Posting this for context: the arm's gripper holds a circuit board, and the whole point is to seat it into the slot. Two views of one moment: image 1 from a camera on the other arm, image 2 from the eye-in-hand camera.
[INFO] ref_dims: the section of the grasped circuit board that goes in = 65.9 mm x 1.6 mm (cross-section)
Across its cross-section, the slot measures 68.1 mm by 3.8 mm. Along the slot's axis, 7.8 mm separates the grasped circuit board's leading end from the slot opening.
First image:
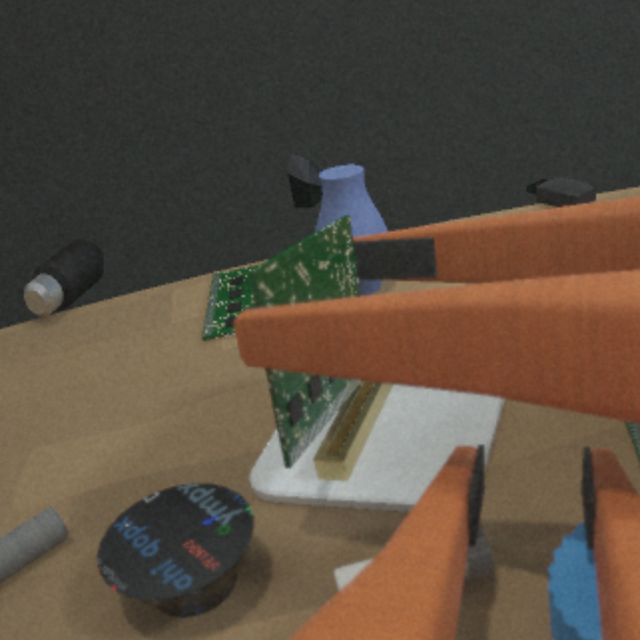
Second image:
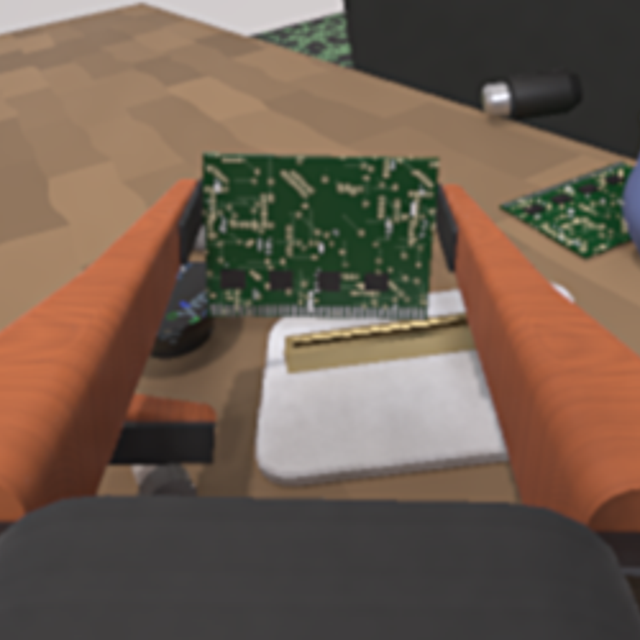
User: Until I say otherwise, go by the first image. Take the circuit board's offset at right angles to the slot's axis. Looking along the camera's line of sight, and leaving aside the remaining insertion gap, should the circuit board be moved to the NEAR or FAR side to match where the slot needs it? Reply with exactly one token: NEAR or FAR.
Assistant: FAR
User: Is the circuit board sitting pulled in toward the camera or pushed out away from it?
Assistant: Pulled in toward the camera, 23 mm.
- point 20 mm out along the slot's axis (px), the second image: [396, 272]
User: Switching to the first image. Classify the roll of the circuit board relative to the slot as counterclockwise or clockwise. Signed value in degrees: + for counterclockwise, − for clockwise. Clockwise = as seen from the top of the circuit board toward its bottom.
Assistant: 0
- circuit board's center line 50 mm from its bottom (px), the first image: [306, 245]
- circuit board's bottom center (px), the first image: [332, 415]
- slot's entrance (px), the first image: [364, 389]
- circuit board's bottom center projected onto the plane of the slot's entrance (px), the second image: [321, 338]
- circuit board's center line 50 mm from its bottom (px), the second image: [320, 161]
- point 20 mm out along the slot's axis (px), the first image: [354, 334]
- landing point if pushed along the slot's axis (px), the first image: [337, 436]
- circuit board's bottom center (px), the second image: [317, 316]
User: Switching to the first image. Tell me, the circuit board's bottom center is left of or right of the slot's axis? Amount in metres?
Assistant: left, 0.011 m
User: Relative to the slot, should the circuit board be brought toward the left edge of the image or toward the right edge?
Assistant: It should be brought toward the right edge.
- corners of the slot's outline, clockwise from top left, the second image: [293, 340], [516, 311], [519, 318], [293, 348]
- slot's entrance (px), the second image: [404, 329]
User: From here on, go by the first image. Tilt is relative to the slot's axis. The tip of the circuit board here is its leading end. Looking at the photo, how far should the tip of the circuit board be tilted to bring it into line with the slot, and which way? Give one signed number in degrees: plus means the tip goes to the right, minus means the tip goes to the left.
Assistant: 3°
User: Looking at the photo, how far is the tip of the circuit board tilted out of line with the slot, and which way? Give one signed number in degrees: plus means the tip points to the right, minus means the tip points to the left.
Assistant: -3°
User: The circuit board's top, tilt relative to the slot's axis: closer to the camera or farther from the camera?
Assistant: farther
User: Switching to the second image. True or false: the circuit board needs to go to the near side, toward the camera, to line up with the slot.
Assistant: True
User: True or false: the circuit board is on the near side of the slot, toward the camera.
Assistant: False
